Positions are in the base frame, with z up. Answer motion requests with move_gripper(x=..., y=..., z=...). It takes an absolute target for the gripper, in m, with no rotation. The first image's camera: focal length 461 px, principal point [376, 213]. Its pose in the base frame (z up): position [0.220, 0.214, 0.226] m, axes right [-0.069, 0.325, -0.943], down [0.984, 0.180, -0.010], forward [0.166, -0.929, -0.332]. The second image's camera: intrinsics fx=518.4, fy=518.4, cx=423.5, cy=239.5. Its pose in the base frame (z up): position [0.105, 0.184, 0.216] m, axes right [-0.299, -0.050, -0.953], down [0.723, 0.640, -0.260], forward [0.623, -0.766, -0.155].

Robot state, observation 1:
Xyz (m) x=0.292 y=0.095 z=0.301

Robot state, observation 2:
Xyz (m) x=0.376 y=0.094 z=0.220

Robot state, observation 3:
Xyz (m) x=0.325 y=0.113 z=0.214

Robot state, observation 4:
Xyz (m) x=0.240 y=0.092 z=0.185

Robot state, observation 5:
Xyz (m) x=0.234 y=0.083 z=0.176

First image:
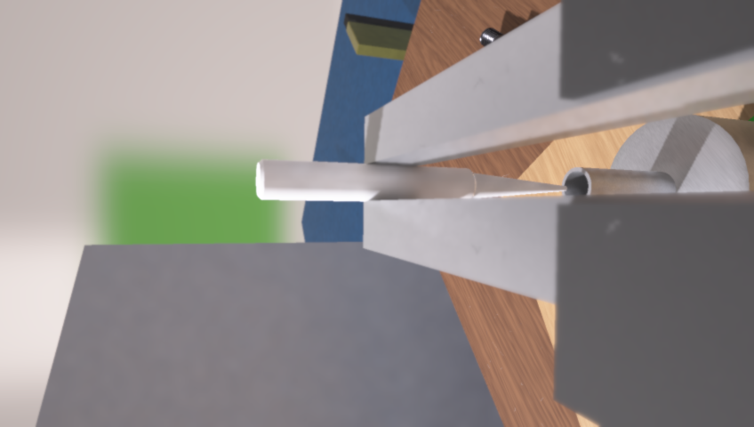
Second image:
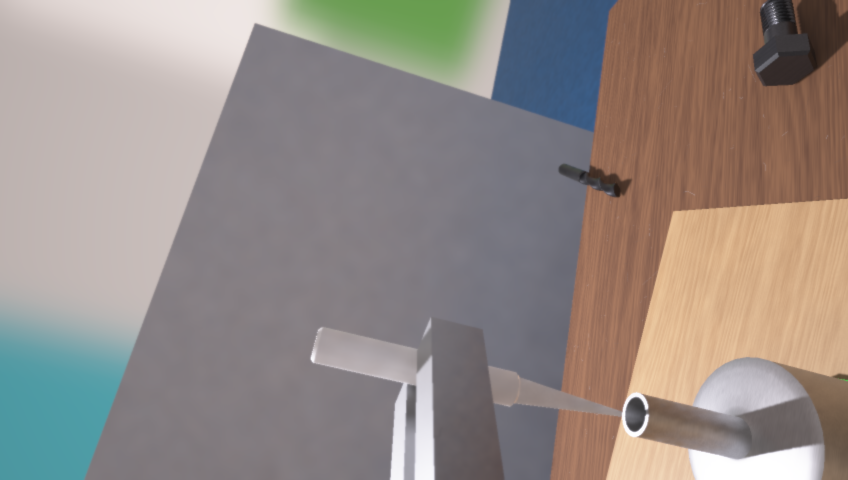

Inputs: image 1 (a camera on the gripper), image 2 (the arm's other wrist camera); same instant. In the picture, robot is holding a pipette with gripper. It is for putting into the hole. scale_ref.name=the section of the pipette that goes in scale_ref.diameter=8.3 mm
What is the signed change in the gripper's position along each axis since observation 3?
x=-0.091 y=-0.030 z=-0.038

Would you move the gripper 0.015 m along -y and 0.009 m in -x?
move_gripper(x=0.225, y=0.068, z=0.176)

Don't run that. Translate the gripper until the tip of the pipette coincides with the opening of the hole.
move_gripper(x=0.234, y=0.082, z=0.171)
